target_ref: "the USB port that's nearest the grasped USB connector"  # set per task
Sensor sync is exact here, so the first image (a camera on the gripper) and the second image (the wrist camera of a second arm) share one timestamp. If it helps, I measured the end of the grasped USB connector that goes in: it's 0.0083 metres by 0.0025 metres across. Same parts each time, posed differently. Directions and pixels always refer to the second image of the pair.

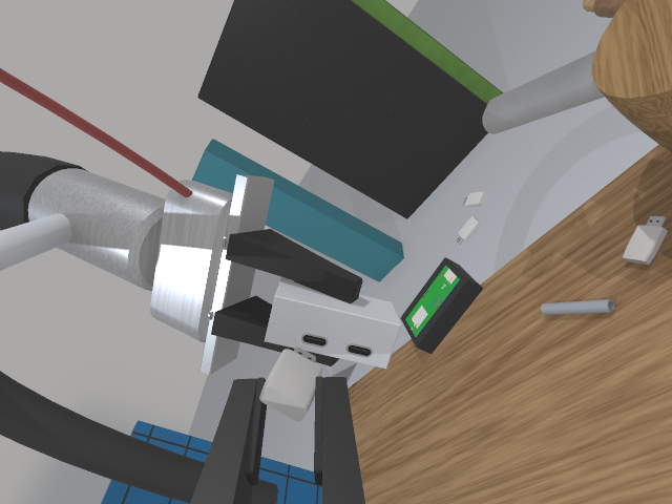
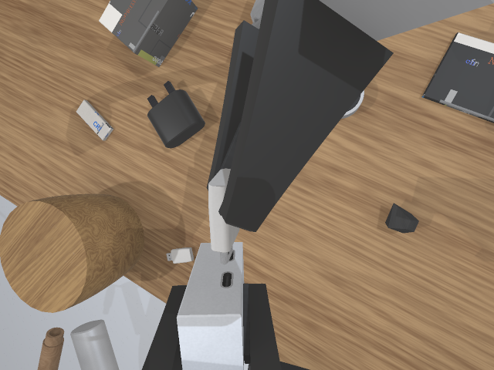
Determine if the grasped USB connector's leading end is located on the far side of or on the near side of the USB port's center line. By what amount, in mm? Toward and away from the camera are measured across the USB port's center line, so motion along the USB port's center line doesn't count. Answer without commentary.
Near side, 3 mm
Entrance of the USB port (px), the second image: x=227, y=279

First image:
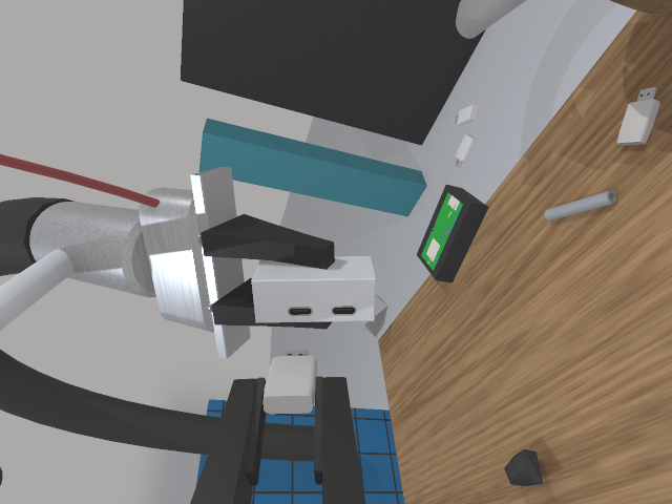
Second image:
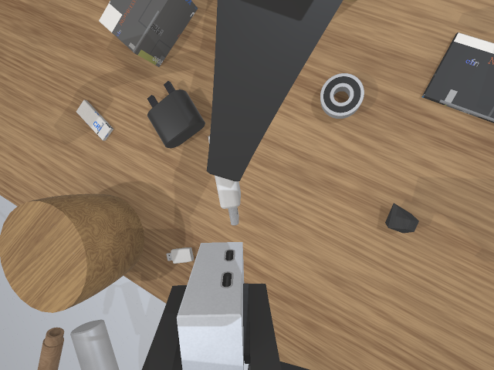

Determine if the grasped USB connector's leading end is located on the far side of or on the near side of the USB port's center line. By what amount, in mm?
0 mm
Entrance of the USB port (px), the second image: x=227, y=279
